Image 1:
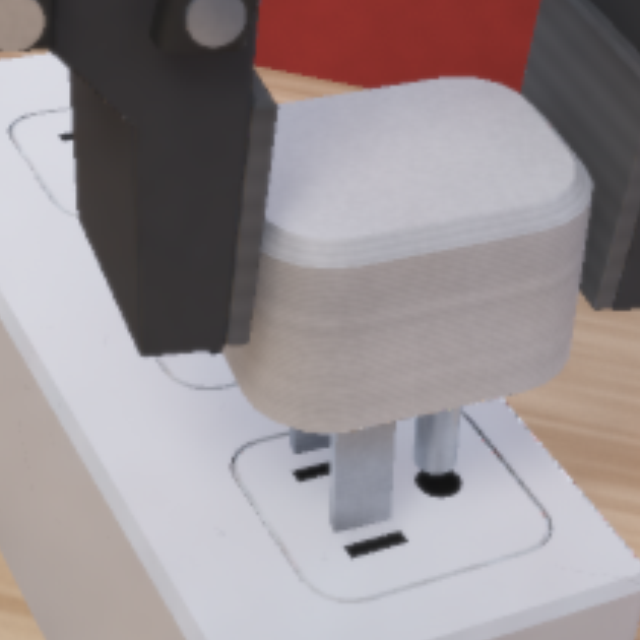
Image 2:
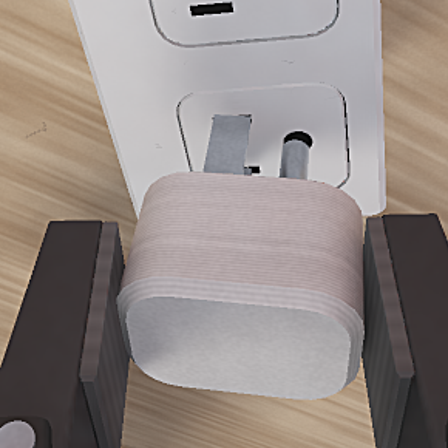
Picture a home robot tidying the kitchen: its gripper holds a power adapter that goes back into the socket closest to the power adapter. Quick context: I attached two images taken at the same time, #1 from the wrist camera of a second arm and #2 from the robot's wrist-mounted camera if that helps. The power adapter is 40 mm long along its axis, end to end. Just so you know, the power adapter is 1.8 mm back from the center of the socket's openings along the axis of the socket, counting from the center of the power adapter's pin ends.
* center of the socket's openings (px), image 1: (391, 494)
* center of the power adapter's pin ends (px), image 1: (384, 474)
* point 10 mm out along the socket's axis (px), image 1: (401, 423)
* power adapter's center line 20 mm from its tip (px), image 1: (391, 327)
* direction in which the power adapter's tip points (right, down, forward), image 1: [-0.06, 0.71, 0.70]
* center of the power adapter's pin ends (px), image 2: (262, 145)
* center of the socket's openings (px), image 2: (265, 144)
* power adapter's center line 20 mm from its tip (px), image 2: (251, 234)
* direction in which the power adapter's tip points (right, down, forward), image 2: [0.14, -0.62, 0.77]
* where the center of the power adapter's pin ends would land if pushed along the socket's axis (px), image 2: (262, 138)
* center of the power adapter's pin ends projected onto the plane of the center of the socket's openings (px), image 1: (382, 486)

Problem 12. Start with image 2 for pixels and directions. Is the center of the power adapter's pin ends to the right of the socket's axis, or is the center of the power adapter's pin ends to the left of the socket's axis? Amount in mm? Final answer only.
left, 0.5 mm

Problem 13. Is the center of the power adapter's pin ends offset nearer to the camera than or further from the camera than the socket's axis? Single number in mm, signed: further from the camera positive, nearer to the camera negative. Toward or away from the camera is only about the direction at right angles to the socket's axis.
-1.4

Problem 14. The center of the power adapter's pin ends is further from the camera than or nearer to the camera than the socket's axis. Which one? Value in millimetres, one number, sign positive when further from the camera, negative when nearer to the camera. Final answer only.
-1.4

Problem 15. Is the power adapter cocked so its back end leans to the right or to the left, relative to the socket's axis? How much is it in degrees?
left, 4 degrees

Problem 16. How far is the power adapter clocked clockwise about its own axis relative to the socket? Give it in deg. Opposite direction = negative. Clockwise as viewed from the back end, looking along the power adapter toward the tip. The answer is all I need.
6

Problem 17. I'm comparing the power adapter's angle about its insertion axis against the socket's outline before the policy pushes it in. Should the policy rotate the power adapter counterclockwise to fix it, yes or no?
Yes.

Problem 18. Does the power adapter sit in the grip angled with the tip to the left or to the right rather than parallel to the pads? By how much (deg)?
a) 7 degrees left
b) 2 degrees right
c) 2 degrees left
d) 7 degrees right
d
